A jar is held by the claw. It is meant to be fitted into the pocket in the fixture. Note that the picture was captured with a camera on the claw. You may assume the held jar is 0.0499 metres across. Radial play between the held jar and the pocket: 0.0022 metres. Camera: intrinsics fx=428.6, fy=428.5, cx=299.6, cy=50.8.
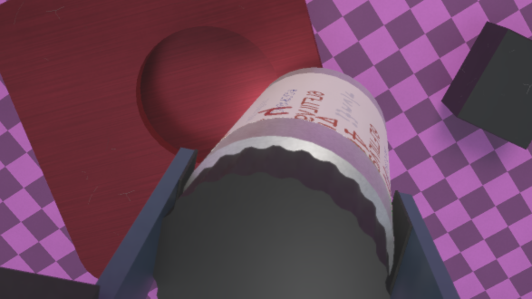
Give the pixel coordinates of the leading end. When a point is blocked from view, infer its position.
(318, 131)

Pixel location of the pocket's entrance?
(208, 97)

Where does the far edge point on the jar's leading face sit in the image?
(303, 185)

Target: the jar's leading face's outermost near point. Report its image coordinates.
(333, 74)

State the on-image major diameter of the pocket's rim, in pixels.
146 px

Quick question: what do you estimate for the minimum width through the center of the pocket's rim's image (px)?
136 px

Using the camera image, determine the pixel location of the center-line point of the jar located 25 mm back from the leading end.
(307, 162)

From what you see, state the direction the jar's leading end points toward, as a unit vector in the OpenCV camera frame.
[0.17, -0.20, 0.97]

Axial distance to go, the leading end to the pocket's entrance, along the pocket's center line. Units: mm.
5 mm

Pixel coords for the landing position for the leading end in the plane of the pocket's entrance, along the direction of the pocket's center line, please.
(317, 126)

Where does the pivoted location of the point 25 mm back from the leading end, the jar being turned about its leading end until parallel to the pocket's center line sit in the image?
(321, 163)

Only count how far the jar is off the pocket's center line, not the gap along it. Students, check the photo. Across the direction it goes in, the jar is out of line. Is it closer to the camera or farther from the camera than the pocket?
Farther

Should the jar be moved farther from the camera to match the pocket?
No

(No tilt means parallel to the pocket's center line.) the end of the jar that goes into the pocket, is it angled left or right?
right

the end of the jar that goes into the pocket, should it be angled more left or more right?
left
